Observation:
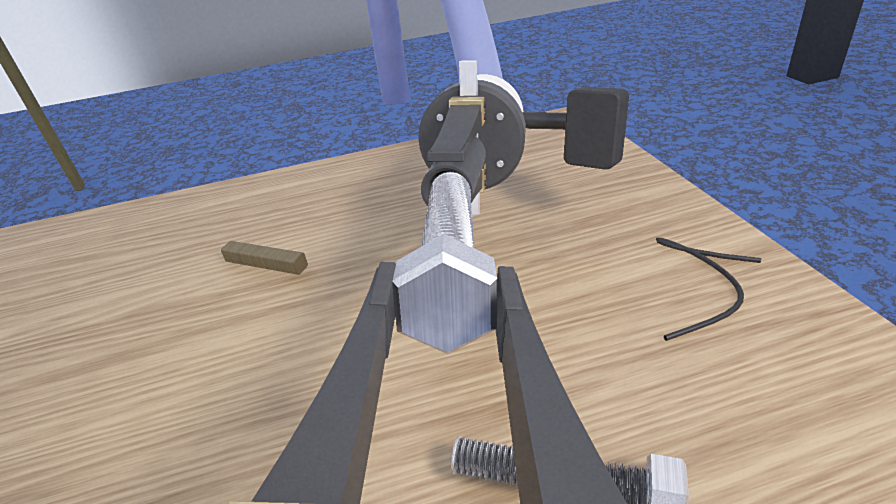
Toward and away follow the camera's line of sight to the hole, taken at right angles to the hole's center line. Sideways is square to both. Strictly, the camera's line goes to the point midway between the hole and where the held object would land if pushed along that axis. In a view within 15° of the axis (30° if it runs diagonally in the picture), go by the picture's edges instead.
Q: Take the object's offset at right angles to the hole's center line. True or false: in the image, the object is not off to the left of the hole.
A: True
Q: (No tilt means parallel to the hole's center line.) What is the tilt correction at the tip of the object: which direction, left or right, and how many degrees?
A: Right, 7°
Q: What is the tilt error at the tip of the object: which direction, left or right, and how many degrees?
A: Left, 7°
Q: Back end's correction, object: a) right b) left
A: b
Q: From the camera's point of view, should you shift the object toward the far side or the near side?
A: The far side
